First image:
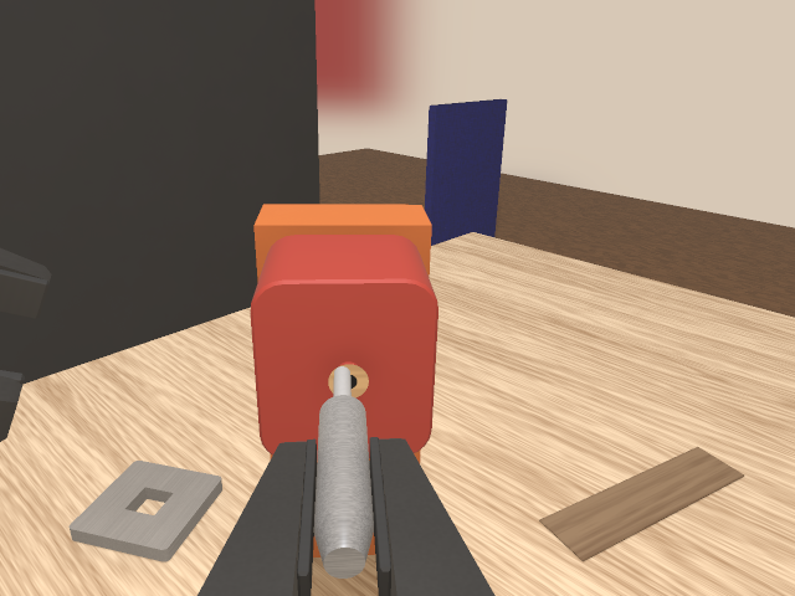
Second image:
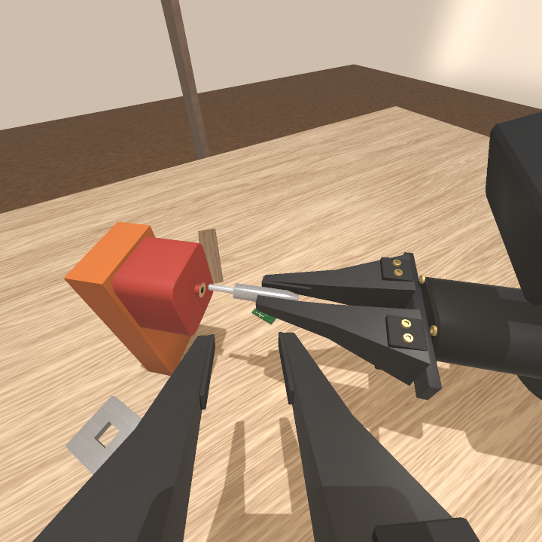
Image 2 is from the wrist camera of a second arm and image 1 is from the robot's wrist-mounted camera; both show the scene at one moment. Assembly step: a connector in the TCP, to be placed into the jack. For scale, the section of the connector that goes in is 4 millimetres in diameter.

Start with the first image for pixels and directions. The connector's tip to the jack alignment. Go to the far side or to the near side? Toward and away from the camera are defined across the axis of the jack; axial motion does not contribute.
far side
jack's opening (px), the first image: (348,381)
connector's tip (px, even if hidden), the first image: (342,372)
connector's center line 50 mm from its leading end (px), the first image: (344,523)
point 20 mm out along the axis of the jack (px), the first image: (349,427)
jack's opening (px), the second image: (202,290)
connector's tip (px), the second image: (208,286)
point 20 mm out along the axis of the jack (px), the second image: (230,294)
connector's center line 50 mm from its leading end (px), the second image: (284,298)
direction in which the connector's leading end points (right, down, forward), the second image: [-0.98, -0.13, 0.16]
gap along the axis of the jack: 6.8 mm
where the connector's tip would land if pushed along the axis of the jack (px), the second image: (199,285)
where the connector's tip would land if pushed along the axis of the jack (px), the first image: (342,358)
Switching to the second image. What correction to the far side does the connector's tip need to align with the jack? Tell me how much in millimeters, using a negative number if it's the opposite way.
6.4
